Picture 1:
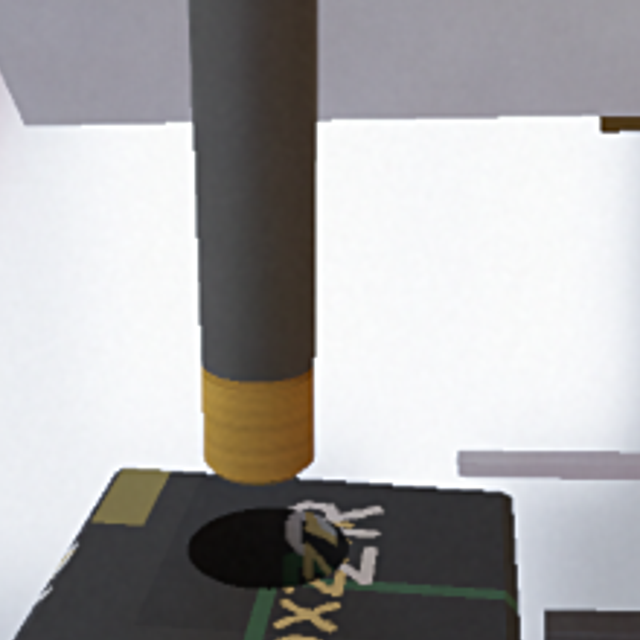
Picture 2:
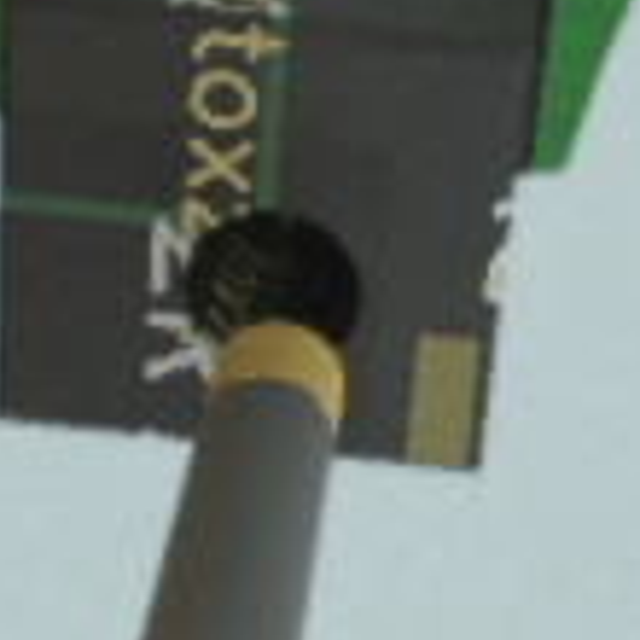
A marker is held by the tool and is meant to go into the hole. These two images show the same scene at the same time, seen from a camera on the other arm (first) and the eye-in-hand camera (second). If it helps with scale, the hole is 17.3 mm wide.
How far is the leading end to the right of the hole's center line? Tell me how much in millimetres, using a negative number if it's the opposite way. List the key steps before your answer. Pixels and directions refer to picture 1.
Leading end at (259, 462), hole at (268, 546)
Gap along the axis ≈ 7.3 mm
Pushed straight in, it lands at (259, 522)
Its miss has a component of 8.9 px to the left
Scale that way ≈ 9.22 px/mm
Offset = 8.9 / 9.22 = 1.0 mm
Answer: -1.0
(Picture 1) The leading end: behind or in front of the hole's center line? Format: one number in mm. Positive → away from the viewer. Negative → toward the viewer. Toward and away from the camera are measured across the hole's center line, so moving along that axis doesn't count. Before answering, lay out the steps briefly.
Picture 1: leading end at (259, 462), hole at (268, 546)
Picture 2: leading end at (279, 377), hole at (271, 293)
Let g be the gap along the axis, d the offset away from picture 1's camera, and s the offset to the right in picture 1
s ≈ -1.0 mm
In picture 1 it looks 9.0 mm out along the axis: 0.86 g + 0.5 d = 9.0
In picture 2 it looks 7.5 mm out along the axis: 0.44 g + 0.86 d + 0.27 s = 7.5
Solving: g = 7.4 mm, d = 5.2 mm
Answer: 5.2
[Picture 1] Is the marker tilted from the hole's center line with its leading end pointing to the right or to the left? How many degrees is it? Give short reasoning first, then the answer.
Leading end at (259, 462)
30 mm back along its center line: (256, 194)
If it were straight, that would be at (258, 192)
The difference has a component of 2.6 px to the left
At about 10.13 px/mm, that's 2.6 / 10.13 = 0.3 mm
Its back end leans asin(0.3 / 30) = 1° that way, so its leading end points to the right
Answer: right, 1°
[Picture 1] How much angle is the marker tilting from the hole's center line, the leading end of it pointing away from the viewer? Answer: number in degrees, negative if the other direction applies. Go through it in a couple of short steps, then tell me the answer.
If it were straight, the marker would be seen about 64° from end-on
It's seen about 62° from end-on
Its back end leans 64 - 62 = 2° toward the viewer, so its leading end points away from the viewer
Answer: 2
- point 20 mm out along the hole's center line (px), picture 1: (268, 373)
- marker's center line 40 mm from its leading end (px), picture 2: (230, 601)
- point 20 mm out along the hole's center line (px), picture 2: (247, 390)
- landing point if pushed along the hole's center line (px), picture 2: (286, 343)
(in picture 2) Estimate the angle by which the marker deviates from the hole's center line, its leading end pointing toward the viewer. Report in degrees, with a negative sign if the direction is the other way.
-1
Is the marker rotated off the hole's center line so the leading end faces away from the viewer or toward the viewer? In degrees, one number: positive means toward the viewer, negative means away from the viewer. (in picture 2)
-1
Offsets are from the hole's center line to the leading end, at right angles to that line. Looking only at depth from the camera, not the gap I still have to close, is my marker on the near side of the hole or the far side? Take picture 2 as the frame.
It's on the far side.
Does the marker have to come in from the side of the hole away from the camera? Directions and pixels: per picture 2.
Yes
